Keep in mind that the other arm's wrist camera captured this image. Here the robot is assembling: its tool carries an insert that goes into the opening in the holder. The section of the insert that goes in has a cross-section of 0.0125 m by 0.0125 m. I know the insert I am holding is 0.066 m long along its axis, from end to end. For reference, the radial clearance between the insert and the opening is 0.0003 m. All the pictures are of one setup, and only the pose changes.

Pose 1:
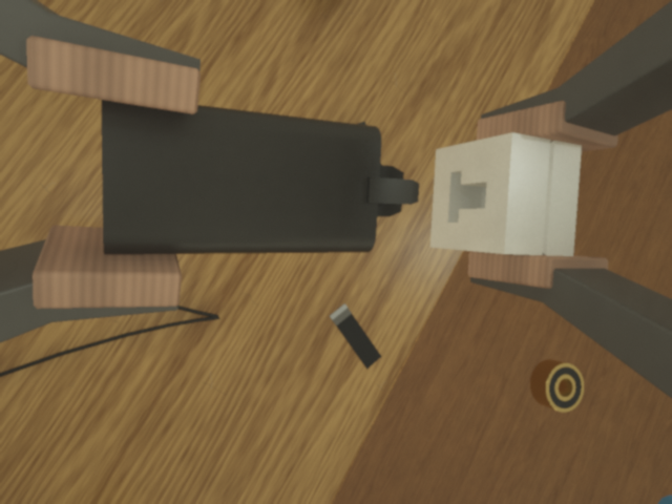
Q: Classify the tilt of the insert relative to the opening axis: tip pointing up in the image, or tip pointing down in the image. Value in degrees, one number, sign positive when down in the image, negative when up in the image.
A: -2

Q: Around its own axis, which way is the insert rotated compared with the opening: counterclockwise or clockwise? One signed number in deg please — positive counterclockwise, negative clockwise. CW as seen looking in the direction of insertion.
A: -4

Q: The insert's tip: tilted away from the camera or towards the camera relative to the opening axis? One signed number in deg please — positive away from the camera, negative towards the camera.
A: -1
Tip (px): (407, 192)
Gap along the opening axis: 1.4 cm

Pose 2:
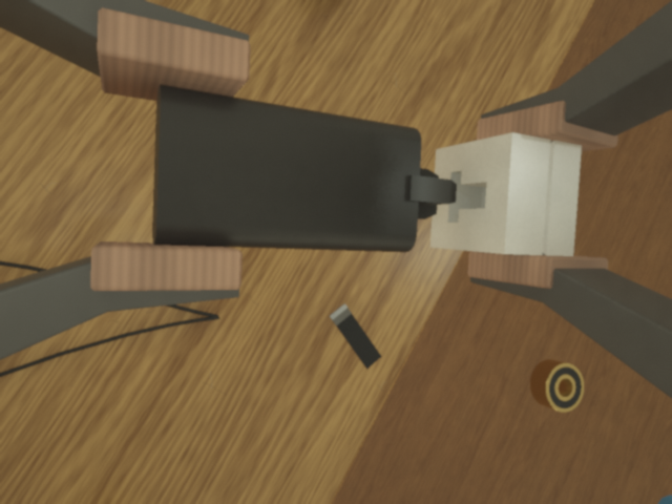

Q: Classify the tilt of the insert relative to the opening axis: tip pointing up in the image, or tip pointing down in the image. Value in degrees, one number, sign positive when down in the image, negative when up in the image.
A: 0

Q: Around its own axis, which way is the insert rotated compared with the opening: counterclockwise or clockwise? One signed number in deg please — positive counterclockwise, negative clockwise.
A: 1

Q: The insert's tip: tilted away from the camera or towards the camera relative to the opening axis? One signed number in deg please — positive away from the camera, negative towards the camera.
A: 0
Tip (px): (443, 194)
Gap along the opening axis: 0.6 cm

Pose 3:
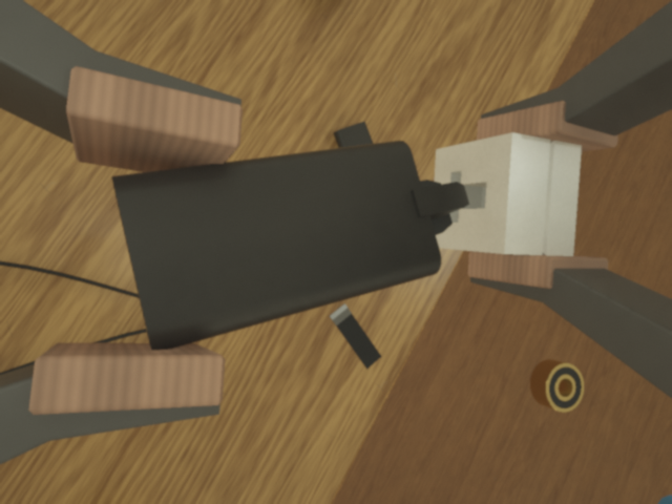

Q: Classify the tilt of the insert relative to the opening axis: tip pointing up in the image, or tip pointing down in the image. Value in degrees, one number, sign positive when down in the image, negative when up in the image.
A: -13

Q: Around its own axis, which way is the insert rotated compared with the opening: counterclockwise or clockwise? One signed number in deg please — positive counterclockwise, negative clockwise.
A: 14
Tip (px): (452, 200)
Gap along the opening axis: 1.1 cm

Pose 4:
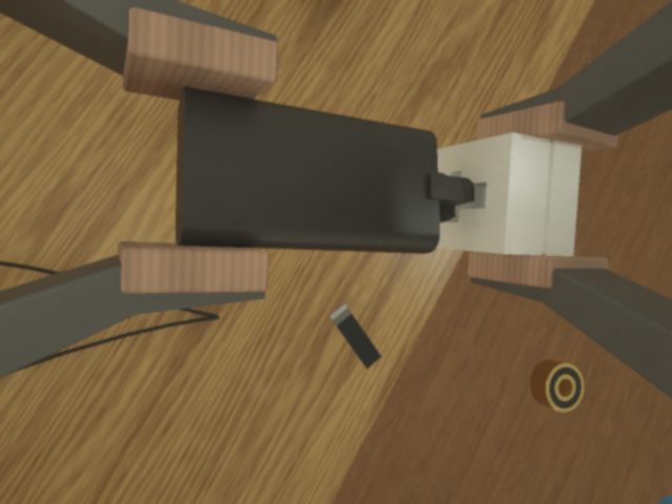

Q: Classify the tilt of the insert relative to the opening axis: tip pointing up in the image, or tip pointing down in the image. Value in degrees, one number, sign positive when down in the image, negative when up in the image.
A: 0

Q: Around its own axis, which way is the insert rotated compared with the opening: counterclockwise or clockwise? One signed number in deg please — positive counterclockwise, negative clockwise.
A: 9

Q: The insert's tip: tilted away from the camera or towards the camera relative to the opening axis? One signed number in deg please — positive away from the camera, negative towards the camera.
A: 1
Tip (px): (460, 196)
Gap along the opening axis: 0.2 cm

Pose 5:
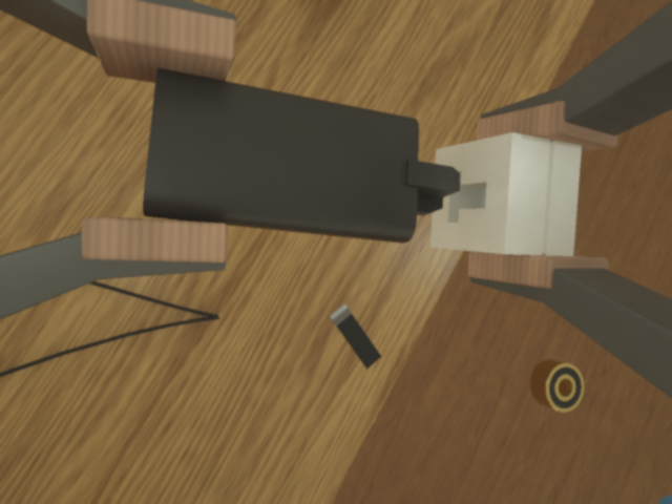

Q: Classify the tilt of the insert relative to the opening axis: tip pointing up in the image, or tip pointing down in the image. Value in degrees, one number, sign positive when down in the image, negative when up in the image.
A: 2

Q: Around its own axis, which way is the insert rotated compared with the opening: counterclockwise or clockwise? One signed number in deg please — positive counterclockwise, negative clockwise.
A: 9

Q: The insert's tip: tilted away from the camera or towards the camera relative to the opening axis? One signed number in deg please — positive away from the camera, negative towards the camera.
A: -8
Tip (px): (448, 186)
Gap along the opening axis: 0.7 cm

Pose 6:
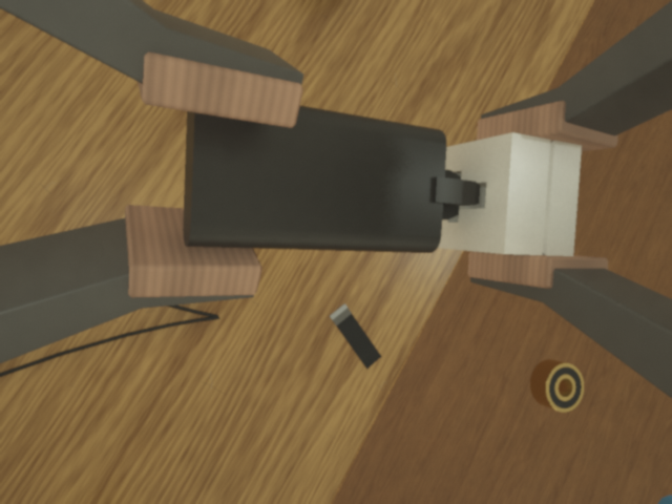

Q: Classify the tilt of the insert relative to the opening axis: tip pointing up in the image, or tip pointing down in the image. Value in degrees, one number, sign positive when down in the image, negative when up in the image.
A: 0

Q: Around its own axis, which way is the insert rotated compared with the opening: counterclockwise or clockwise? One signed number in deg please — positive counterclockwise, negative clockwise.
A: 0

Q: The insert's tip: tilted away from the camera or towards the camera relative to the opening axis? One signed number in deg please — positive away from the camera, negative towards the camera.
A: 0
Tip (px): (465, 195)
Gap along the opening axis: 0.0 cm

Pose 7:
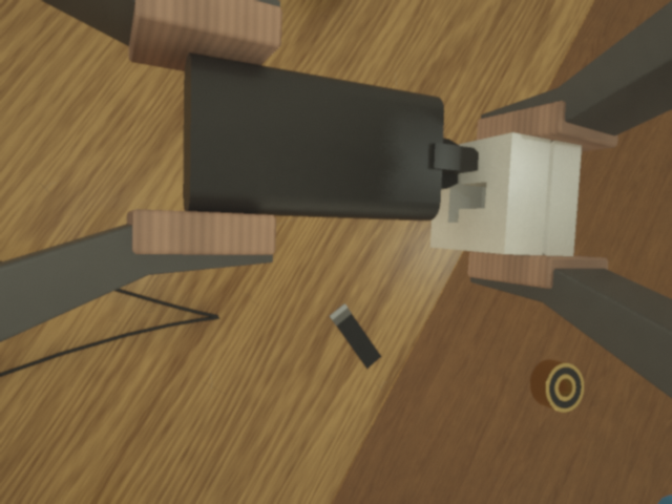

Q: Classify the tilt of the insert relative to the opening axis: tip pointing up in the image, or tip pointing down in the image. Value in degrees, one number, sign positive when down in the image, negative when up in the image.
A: -1

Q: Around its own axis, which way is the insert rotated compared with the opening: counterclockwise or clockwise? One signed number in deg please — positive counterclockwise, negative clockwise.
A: 0
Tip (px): (464, 163)
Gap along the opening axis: 0.1 cm
